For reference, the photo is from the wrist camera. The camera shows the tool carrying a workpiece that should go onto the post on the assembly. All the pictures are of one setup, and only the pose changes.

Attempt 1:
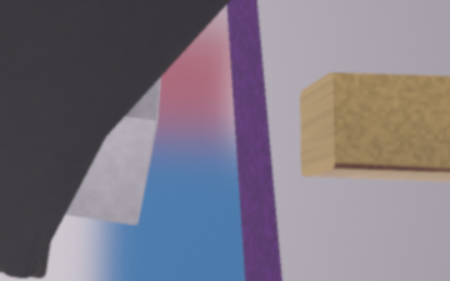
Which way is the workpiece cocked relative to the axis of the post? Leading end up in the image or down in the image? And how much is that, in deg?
down, 5.9 deg
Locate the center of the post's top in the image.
x=316, y=126

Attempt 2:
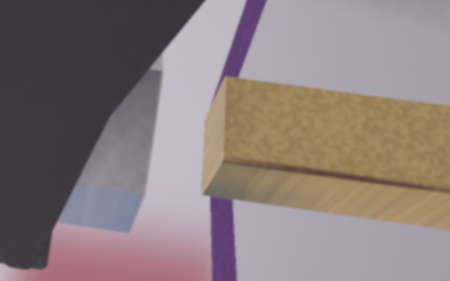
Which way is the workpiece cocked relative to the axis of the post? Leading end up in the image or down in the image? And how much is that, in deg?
0.0 deg
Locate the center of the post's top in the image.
x=213, y=137

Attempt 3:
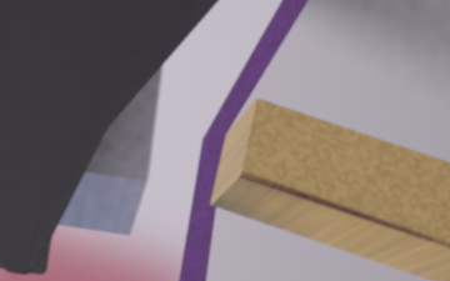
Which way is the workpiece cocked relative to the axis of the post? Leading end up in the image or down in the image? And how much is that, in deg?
up, 11.0 deg
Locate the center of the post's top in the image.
x=232, y=152

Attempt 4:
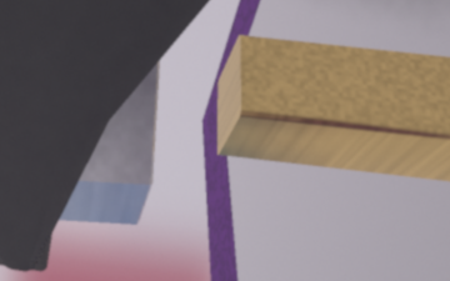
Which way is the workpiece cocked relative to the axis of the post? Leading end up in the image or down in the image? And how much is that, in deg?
up, 3.6 deg
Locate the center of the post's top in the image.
x=228, y=96

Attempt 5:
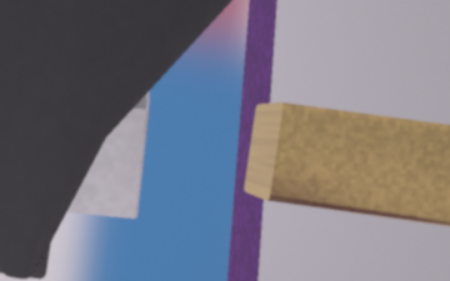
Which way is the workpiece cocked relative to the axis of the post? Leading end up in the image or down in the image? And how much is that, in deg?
up, 3.4 deg
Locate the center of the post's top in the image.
x=262, y=149

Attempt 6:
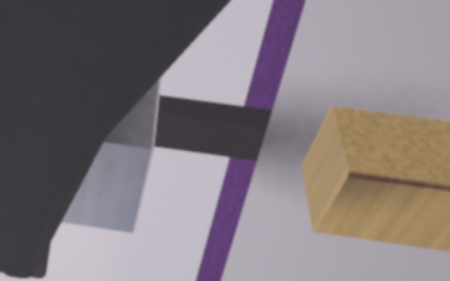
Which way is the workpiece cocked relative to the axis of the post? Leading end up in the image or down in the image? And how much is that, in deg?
0.0 deg
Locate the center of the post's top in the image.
x=322, y=169

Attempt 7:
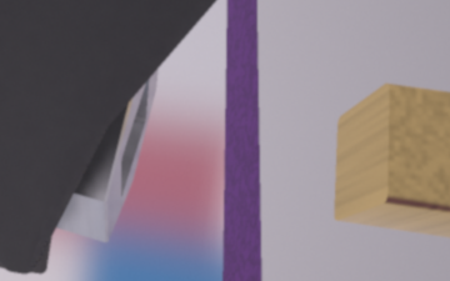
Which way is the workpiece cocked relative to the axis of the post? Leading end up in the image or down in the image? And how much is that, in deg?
down, 6.0 deg
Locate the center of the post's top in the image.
x=360, y=155

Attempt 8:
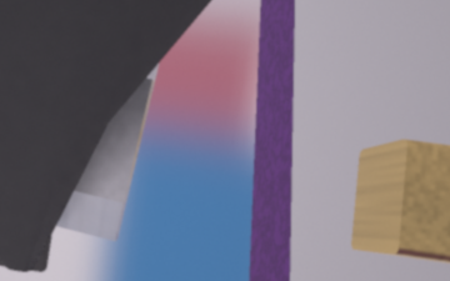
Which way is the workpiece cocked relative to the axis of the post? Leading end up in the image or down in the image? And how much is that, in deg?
down, 5.4 deg
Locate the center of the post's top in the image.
x=377, y=197
